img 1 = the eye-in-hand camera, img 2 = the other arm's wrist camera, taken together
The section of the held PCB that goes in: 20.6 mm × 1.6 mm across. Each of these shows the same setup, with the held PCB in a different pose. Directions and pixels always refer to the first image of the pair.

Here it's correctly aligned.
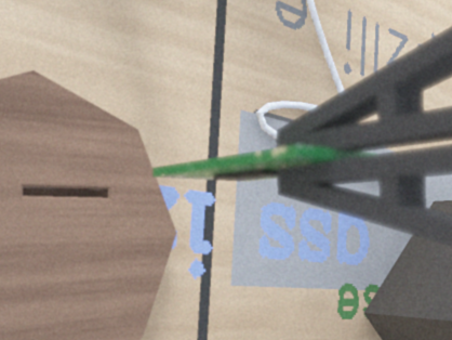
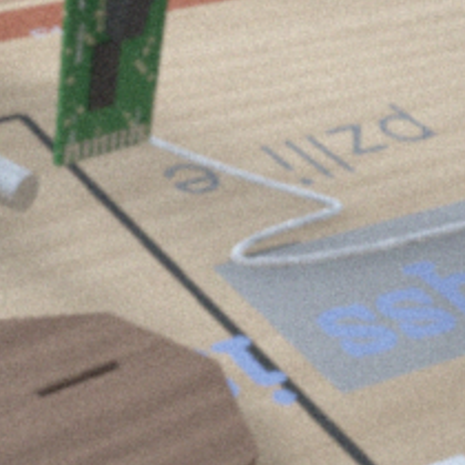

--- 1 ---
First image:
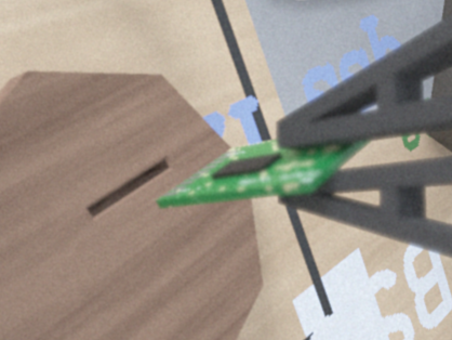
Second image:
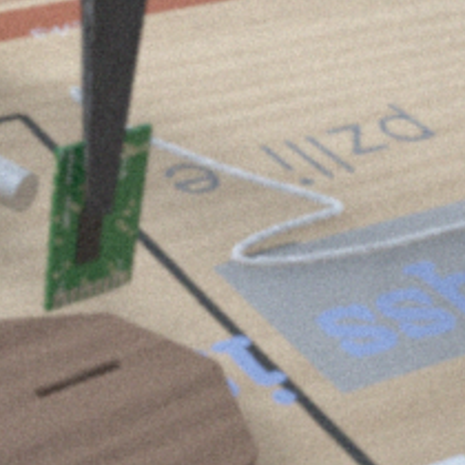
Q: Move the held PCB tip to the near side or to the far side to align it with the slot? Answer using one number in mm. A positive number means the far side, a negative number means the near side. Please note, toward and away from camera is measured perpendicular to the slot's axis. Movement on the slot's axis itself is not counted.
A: 0
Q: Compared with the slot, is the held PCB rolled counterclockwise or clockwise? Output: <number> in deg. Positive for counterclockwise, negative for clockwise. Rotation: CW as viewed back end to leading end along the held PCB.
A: 0.0
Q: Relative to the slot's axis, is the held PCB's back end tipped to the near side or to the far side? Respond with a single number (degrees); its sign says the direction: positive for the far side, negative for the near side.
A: +0.3
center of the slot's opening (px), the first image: (132, 186)
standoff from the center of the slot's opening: 21 mm

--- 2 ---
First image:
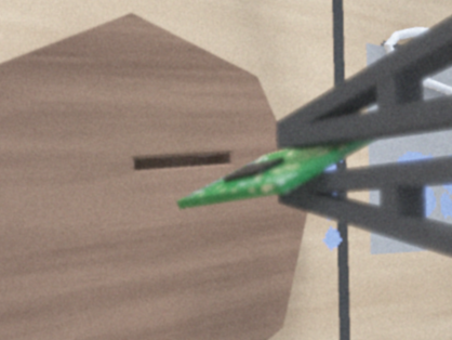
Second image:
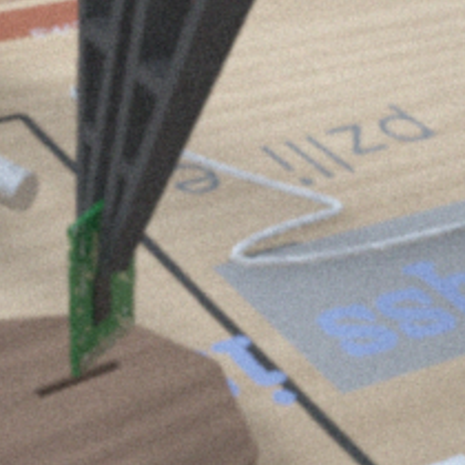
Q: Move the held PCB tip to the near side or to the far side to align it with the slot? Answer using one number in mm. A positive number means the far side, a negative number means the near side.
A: -2
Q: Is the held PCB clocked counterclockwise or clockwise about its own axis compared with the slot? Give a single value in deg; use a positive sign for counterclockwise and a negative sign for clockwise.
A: +20.0
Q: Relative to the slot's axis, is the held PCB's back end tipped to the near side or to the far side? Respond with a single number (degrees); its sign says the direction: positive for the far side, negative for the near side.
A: -4.7
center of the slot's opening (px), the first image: (185, 161)
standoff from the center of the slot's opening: 10 mm

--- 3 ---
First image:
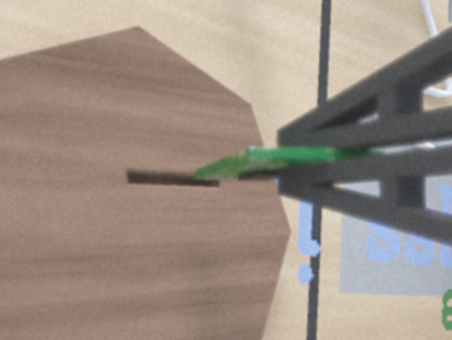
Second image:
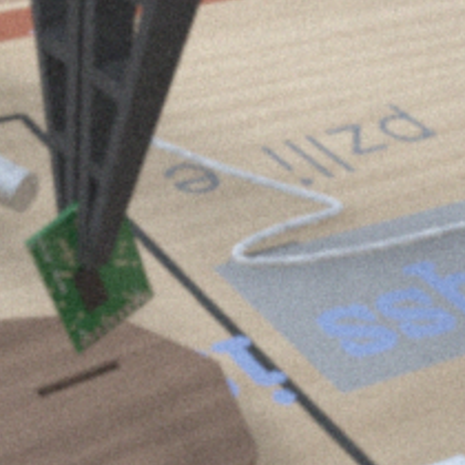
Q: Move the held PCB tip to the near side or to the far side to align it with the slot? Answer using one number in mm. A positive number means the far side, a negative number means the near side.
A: -8
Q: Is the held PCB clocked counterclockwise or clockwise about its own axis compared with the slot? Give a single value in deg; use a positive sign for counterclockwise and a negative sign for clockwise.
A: 0.0
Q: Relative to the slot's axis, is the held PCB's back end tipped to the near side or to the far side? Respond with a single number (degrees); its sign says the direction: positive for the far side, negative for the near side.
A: -24.6
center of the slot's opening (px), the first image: (177, 180)
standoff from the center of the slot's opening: 11 mm

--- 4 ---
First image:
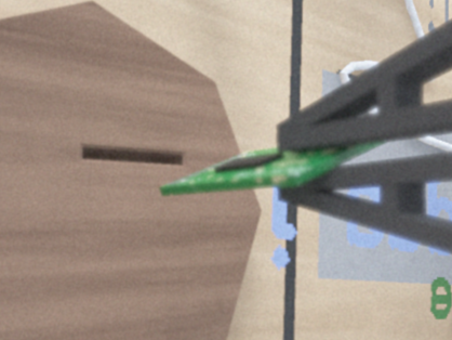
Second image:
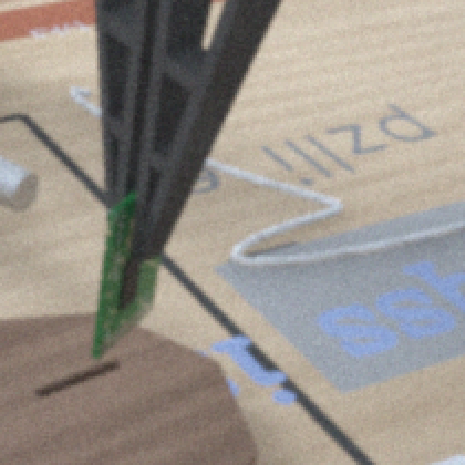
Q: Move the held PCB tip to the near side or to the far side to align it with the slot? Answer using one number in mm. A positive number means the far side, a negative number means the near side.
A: -6
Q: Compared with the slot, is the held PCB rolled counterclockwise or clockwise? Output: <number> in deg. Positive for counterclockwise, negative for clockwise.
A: +21.3
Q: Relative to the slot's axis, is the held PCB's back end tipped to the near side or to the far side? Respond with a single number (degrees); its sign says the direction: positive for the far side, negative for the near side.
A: -2.4
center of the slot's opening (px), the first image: (136, 156)
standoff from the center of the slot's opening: 12 mm

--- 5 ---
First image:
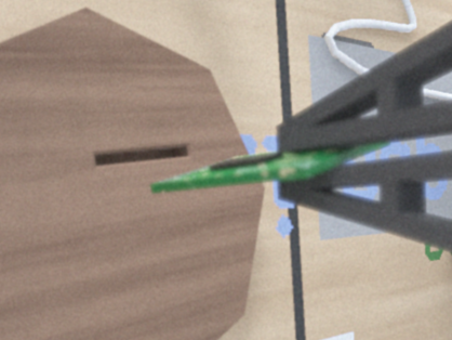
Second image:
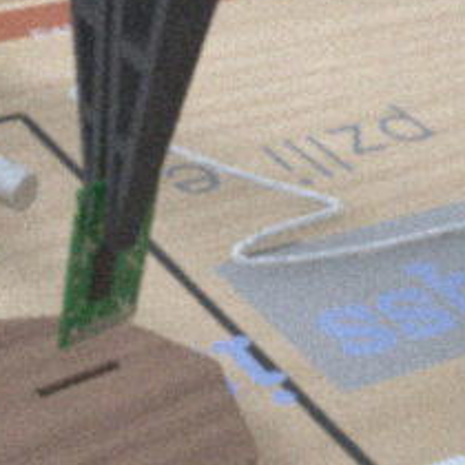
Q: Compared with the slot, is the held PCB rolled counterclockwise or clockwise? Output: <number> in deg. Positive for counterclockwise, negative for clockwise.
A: +8.4
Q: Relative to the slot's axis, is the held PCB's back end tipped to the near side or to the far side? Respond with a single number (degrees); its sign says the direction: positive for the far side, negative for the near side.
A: +2.3
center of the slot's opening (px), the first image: (145, 155)
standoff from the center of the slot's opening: 16 mm
